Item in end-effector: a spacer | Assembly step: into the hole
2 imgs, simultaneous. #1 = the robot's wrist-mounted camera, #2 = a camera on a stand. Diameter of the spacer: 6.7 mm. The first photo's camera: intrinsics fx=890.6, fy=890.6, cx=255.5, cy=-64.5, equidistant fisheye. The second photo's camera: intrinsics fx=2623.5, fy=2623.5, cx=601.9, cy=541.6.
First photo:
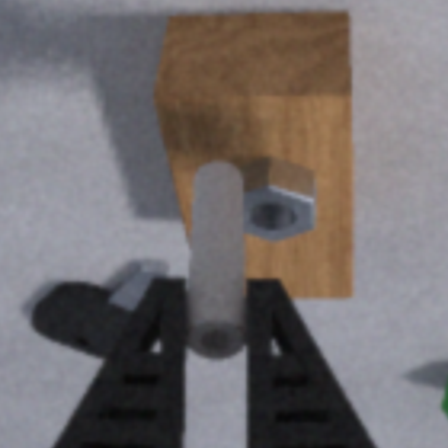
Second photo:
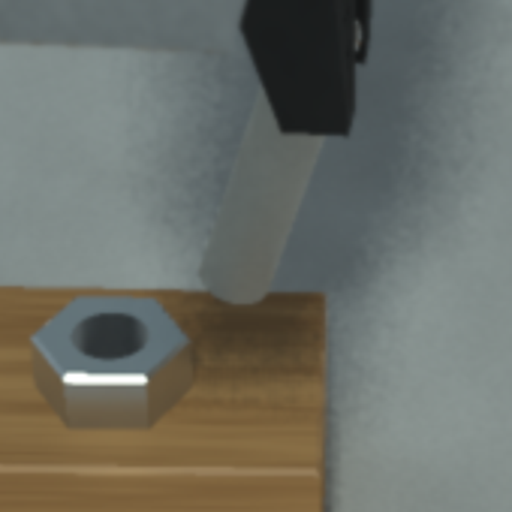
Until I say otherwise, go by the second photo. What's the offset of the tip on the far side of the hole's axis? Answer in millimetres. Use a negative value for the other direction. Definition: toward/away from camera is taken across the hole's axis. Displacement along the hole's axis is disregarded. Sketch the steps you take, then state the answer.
The second photo: tip at [233, 278], hole at [110, 335]
The first photo: tip at [218, 181], hole at [272, 216]
Let g be the gap along the axis, d the offset away from the second photo's camera, and s the offset to the right in the second photo
s ≈ 11.6 mm
In the second photo it looks 4.7 mm out along the axis: 0.79 g + 0.61 d - 0.02 s = 4.7
In the first photo it looks -7.7 mm across the axis (right is positive): -0.98 d - 0.19 s = -7.7
Solving: g = 1.9 mm, d = 5.6 mm
Answer: 5.6

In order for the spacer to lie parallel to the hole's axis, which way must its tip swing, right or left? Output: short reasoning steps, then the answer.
Tip at [233, 278]
10 mm back along its center line: [261, 201]
If it were straight, that would be at [231, 190]
The difference has a component of 29.2 px right
At about 11.06 px/mm, that's 29.2 / 11.06 = 2.6 mm
Its tail end leans asin(2.6 / 10) = 15° that way, so its tip points left
Answer: right

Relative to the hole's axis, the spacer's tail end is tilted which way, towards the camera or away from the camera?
towards

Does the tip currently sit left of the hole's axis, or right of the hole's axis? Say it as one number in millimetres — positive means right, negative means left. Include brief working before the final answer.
Tip at [233, 278], hole at [110, 335]
Gap along the axis ≈ 1.9 mm
Pushed straight in, it lands at [234, 295]
Its miss has a component of 125.7 px right
Scale that way ≈ 10.88 px/mm
Offset = 125.7 / 10.88 = 11.6 mm
Answer: 11.6
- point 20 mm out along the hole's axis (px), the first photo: [264, 333]
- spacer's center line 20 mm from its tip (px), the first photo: [216, 275]
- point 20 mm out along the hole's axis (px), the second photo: [97, 152]
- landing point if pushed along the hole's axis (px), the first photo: [219, 170]

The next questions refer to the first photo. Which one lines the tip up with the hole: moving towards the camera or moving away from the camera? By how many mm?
10.0 mm away

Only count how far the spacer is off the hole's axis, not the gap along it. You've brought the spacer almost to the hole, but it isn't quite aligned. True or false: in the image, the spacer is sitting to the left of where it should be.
True
